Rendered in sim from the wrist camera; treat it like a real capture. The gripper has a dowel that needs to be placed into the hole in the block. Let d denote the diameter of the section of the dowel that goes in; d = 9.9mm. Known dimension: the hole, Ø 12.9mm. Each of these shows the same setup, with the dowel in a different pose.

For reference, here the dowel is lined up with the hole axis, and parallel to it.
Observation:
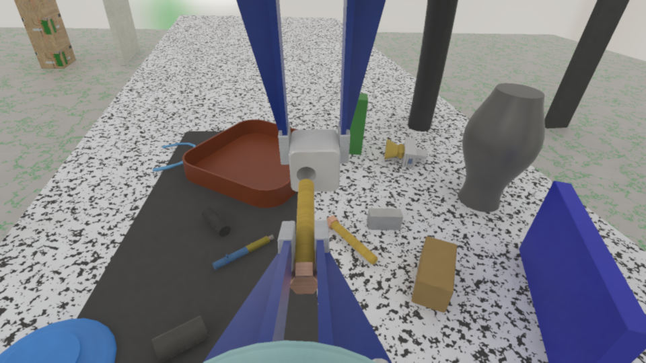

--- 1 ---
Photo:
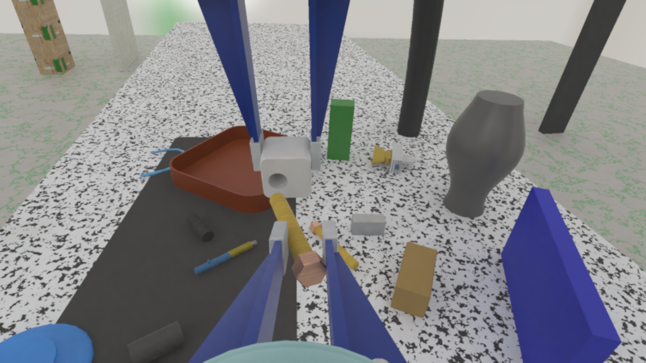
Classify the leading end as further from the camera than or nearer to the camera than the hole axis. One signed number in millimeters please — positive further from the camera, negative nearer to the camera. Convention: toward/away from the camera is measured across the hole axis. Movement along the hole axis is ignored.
3.8

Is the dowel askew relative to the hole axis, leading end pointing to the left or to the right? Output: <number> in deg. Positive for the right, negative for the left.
-15

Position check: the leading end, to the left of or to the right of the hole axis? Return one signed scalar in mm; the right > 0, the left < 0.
0.8
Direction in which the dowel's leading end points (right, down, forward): [-0.33, -0.41, 0.85]

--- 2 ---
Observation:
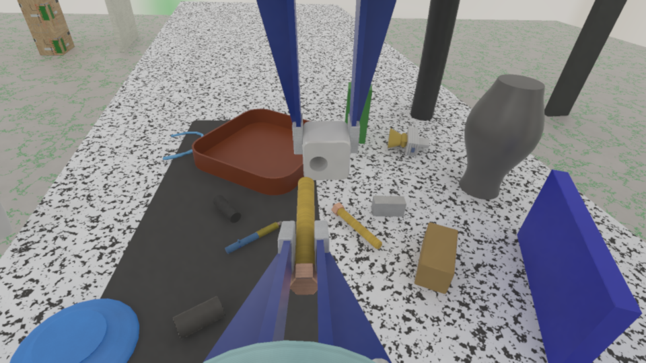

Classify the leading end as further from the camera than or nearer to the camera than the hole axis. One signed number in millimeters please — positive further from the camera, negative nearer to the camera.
-5.1

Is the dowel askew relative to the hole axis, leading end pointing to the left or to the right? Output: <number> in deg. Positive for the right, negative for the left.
0

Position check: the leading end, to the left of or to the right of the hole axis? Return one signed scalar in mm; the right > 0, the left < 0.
-8.3
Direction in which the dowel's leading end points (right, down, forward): [-0.03, -0.63, 0.77]

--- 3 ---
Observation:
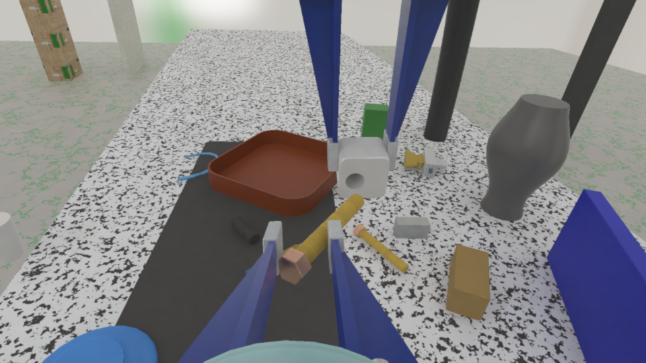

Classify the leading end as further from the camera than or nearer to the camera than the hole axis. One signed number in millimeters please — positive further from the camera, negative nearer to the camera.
2.0

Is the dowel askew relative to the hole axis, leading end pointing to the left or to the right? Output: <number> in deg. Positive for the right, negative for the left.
29

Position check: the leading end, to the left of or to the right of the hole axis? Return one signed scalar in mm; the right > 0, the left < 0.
-0.4
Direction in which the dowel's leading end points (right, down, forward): [0.50, -0.39, 0.78]

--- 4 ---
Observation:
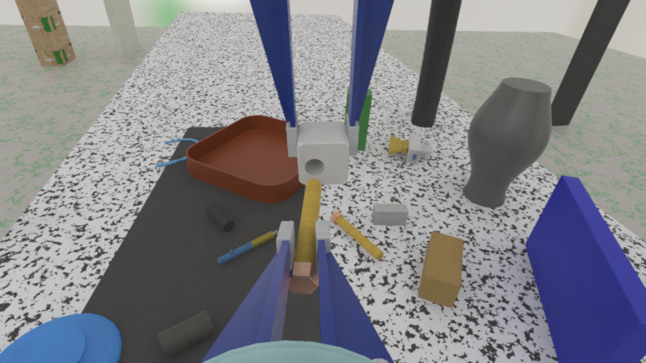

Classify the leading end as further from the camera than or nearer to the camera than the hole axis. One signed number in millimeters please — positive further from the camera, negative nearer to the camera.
5.4

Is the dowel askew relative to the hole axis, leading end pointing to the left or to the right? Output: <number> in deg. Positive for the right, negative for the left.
5

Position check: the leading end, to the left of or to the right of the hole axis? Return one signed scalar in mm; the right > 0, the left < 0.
-0.5
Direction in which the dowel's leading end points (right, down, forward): [0.06, -0.61, 0.79]

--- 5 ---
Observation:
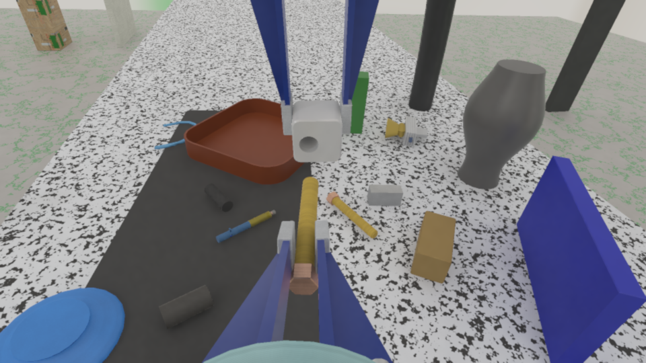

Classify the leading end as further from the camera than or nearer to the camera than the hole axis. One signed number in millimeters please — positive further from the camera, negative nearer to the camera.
11.1

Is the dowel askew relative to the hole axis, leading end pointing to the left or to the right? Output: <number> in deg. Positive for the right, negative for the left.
3

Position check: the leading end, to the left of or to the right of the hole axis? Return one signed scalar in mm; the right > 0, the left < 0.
1.3
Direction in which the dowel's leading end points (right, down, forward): [0.02, -0.63, 0.77]
